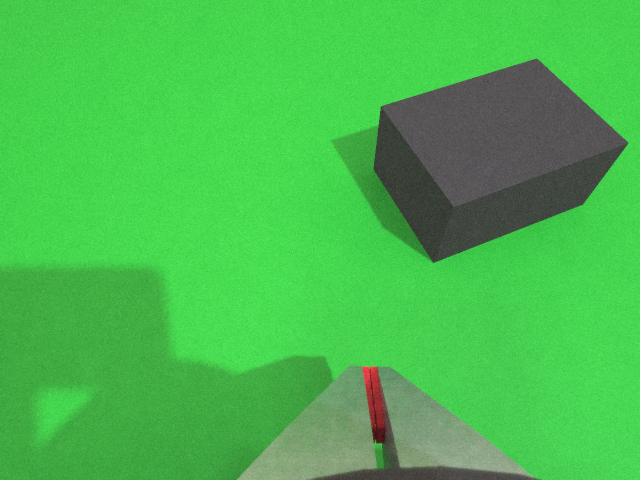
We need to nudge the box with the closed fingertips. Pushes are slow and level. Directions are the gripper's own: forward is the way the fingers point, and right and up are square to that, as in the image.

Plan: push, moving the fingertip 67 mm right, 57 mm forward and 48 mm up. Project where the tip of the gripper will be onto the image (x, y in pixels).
(553, 169)

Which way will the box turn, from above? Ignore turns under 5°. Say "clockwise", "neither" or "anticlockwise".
anticlockwise
